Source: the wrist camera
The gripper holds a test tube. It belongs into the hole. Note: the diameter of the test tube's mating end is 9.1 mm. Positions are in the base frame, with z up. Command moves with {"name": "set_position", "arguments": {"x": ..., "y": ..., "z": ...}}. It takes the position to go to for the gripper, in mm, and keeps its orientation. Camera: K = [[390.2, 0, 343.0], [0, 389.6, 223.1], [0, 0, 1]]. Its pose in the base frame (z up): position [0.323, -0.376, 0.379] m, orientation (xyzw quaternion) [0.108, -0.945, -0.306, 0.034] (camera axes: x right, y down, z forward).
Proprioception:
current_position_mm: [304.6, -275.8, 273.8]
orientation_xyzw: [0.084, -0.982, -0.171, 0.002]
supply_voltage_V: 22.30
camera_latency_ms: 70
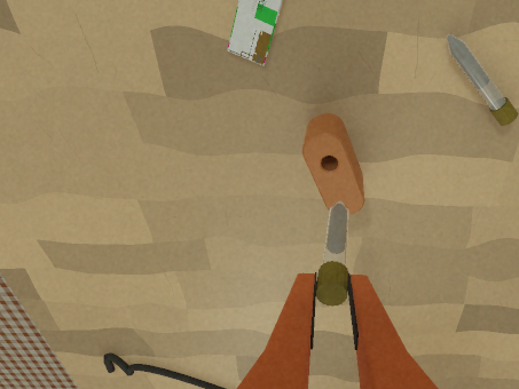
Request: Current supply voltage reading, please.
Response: 22.30 V
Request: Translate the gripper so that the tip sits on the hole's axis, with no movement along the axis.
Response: {"name": "set_position", "arguments": {"x": 310.8, "y": -274.8, "z": 273.8}}
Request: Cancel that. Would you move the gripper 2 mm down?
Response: {"name": "set_position", "arguments": {"x": 304.6, "y": -275.8, "z": 271.8}}
